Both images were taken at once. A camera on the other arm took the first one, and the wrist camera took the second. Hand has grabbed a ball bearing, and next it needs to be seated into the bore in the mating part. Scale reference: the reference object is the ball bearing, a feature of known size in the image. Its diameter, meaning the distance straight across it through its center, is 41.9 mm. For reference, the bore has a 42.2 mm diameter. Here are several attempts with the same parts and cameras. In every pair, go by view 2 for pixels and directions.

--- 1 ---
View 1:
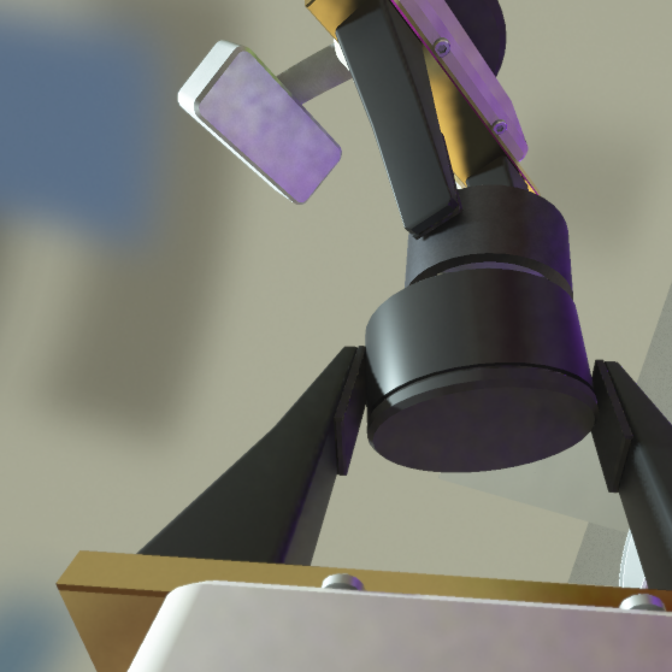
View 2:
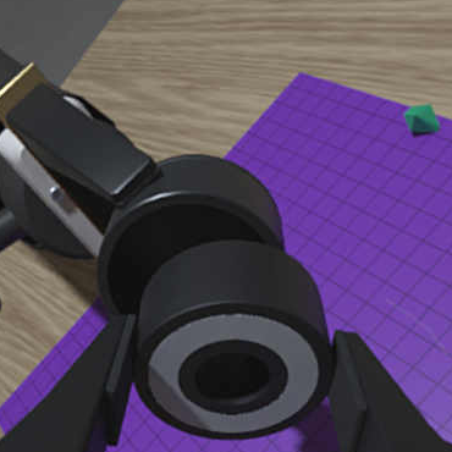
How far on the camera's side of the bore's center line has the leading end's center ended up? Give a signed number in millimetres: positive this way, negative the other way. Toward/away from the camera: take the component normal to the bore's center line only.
-0.5

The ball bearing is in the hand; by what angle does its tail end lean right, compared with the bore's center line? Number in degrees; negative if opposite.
2.2

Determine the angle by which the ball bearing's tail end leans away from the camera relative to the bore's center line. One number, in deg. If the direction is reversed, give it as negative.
6.3

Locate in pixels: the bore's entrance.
x=191, y=284

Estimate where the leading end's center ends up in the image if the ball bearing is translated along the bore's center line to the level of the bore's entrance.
x=231, y=288

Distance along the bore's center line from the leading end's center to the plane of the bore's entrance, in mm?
12.7 mm

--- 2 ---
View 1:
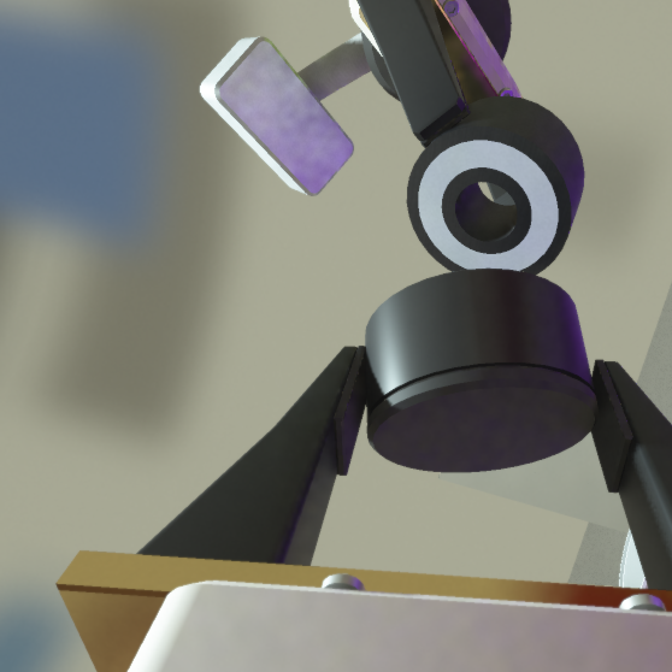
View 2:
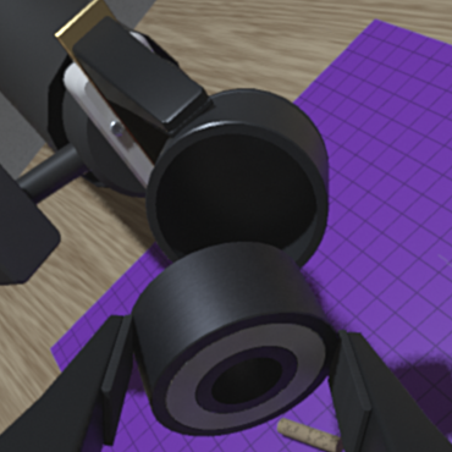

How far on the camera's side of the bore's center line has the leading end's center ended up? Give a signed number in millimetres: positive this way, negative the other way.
-7.7

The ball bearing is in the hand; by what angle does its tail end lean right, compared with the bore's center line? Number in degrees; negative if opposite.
28.4

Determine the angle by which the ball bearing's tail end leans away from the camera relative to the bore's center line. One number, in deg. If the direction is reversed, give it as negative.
6.4

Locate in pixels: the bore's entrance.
x=234, y=214

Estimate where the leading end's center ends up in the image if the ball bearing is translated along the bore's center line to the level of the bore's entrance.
x=234, y=241

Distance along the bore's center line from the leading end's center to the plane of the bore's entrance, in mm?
32.1 mm

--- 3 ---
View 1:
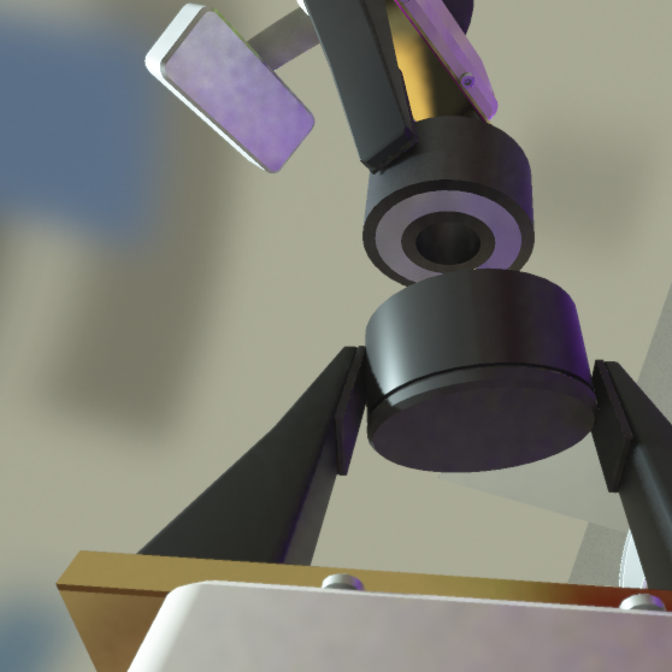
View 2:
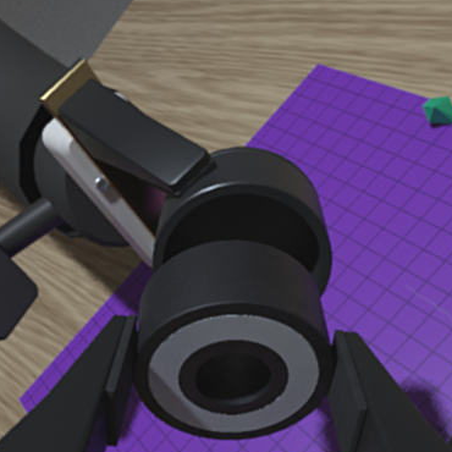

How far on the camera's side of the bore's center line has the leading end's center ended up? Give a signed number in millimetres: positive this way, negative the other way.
1.9

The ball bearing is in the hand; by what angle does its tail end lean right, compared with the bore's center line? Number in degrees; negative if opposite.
2.6

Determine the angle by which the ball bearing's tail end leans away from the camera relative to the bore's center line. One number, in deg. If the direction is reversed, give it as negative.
5.7

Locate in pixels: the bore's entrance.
x=241, y=268

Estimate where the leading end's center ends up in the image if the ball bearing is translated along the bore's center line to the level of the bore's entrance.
x=230, y=262

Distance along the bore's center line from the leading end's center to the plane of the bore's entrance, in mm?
25.0 mm

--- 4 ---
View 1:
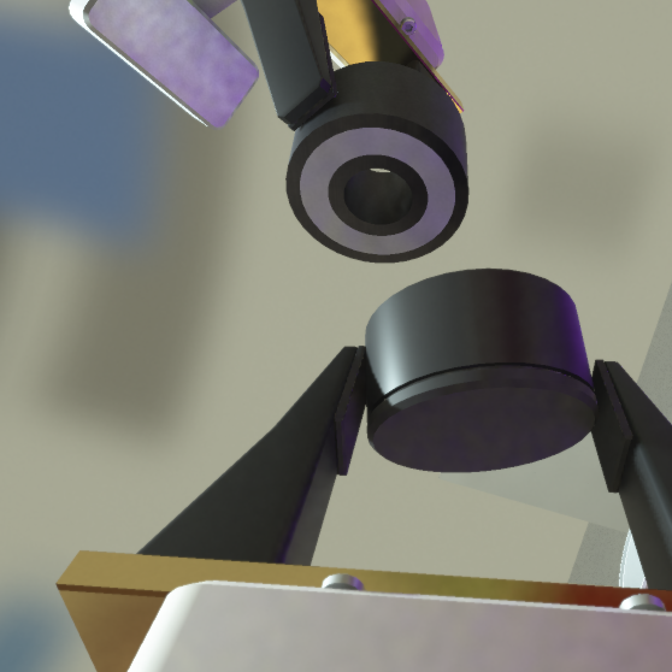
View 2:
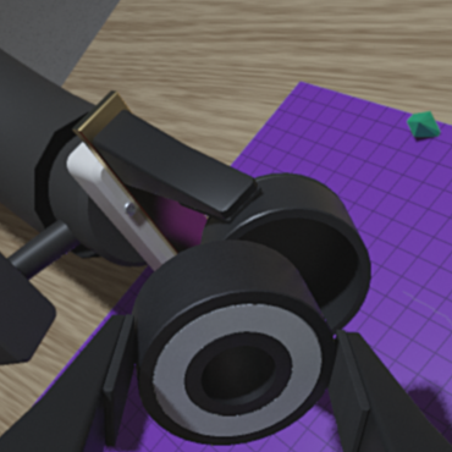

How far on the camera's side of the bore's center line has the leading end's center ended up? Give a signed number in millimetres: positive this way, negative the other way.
13.9

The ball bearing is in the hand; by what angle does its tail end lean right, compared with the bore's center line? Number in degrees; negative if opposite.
7.1

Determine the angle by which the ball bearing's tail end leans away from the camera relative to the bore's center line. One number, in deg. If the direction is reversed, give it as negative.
1.9

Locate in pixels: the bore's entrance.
x=287, y=286

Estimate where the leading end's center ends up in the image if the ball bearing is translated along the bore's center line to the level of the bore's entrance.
x=215, y=257

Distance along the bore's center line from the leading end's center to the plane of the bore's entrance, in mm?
30.5 mm
